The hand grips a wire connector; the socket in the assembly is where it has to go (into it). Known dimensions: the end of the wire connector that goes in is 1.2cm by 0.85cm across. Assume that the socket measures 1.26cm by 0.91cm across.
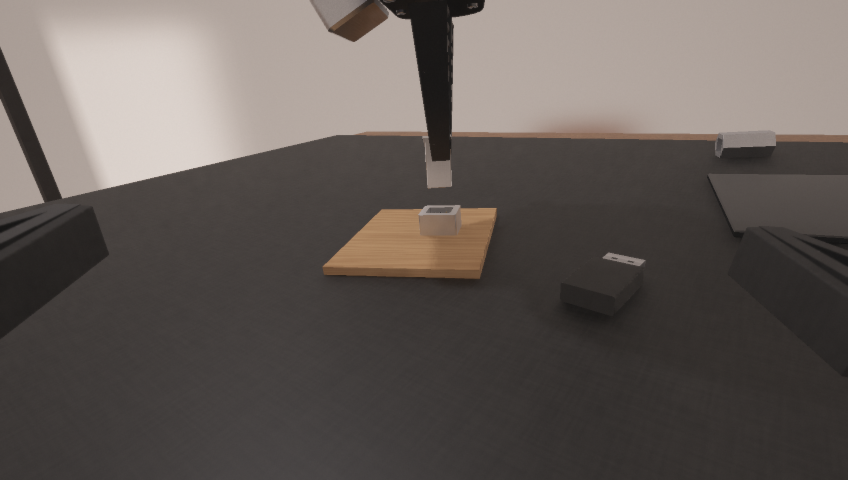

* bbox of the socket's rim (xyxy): [425, 207, 453, 213]
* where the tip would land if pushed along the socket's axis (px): (441, 207)
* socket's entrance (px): (439, 210)
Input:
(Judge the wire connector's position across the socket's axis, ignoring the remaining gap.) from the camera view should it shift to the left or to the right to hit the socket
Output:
to the left
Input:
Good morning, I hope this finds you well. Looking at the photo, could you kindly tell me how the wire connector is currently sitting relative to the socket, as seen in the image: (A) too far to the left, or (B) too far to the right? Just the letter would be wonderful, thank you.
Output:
B
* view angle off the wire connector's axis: 78°
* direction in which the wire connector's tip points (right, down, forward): [0.07, 0.94, 0.33]
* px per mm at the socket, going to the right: 2.0
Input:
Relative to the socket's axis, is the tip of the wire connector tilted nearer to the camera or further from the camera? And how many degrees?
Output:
nearer, 2°
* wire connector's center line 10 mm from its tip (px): (438, 165)
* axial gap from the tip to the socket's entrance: 11 mm
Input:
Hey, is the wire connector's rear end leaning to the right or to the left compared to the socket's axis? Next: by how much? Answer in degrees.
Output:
right, 2°
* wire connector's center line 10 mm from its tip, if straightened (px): (437, 166)
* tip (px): (439, 185)
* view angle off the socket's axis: 72°
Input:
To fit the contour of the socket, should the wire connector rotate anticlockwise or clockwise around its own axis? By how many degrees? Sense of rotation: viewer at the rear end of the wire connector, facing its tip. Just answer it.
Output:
clockwise, 15°
